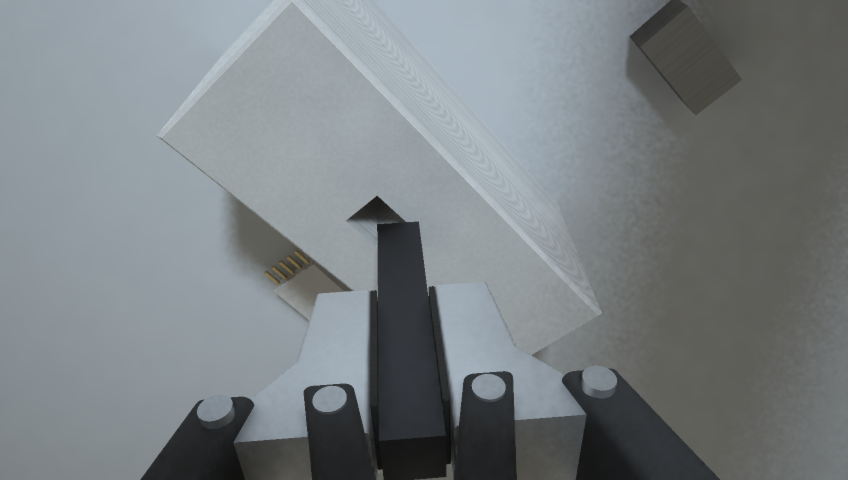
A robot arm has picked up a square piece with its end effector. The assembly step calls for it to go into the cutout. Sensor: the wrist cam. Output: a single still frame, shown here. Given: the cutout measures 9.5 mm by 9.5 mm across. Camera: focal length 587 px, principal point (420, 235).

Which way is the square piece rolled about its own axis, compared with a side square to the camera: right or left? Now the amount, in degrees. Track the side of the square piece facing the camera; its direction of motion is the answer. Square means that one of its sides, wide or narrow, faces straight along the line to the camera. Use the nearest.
0°
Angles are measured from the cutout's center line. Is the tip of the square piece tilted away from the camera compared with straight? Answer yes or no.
yes
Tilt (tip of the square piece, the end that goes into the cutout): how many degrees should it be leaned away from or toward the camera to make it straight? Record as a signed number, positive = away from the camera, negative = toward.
-3°
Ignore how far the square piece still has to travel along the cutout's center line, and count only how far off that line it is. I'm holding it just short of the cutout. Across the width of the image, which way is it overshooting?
To the right.
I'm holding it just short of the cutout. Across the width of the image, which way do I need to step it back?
To the left.
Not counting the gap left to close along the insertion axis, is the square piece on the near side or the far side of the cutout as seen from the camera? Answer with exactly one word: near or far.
far
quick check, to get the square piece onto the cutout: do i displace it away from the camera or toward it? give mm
toward the camera, 4.2 mm
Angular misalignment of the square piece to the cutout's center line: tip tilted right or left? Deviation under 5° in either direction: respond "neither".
neither
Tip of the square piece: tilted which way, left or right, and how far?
2° to the left
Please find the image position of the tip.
(399, 240)
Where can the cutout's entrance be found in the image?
(376, 222)
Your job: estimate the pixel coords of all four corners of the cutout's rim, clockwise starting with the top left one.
(345, 220), (377, 195), (407, 223), (376, 247)
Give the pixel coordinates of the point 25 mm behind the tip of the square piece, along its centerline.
(404, 313)
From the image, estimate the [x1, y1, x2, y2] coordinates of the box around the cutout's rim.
[345, 195, 407, 247]
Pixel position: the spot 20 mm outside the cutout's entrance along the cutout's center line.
(372, 280)
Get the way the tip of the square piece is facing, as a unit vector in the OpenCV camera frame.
[-0.07, -0.53, 0.84]
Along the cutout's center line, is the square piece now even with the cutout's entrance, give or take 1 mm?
yes
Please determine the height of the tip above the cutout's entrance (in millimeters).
0.6
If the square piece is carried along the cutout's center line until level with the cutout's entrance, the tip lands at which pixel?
(399, 238)
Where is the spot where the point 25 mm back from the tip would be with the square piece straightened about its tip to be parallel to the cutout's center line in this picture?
(398, 317)
